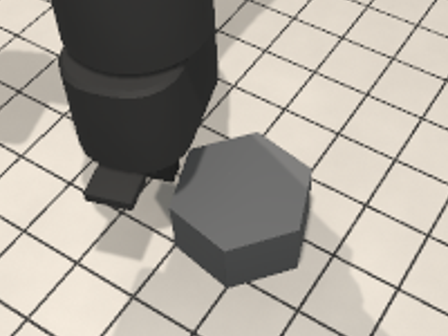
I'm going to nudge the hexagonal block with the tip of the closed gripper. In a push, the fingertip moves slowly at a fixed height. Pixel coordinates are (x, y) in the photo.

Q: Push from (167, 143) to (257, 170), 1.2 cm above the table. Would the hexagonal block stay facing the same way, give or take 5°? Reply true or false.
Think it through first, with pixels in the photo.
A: In the photo, it goes mostly right.
The center of mass is at (242, 208). Projected to the push's height, it's at (243, 213).
The push's line passes above the center of mass.
Pushing right, above the center of mass, turns it clockwise.
Answer: false
